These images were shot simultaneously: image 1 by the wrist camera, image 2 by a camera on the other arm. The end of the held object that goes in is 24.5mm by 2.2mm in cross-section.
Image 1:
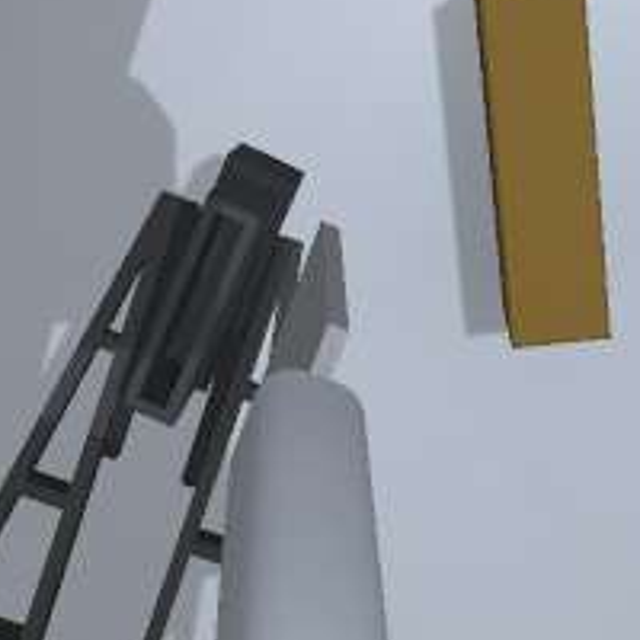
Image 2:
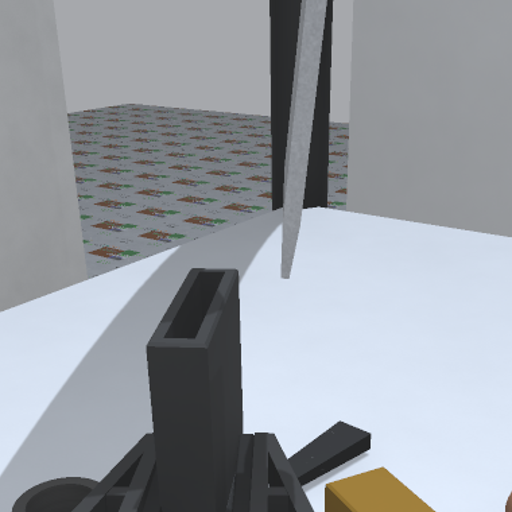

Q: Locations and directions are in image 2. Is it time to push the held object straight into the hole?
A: Not yet. Tilt the held object's rear end 6° left and 6° farther from the camera, pivoting on its tip. Roll it 4° clockwise, as seen from its rear end. Move the held object 13 mm left and 6 mm closer to the camera. Then slide it straight in.
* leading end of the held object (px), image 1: (295, 301)
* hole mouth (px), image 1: (190, 312)
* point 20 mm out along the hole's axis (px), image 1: (169, 340)
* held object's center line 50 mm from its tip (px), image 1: (296, 441)
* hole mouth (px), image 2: (197, 301)
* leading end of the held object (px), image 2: (285, 248)
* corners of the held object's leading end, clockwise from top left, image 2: (282, 222), (289, 222), (289, 279), (280, 278)
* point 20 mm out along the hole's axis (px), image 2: (189, 152)
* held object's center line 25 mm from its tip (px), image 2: (306, 62)
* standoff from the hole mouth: 5 mm
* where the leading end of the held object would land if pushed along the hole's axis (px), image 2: (285, 283)
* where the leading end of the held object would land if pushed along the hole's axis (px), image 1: (298, 295)
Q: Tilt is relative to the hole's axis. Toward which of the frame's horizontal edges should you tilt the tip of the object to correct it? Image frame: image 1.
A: Toward the bottom edge
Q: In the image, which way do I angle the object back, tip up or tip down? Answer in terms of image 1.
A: Tip down
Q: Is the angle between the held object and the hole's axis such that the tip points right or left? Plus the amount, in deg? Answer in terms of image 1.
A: left, 4°
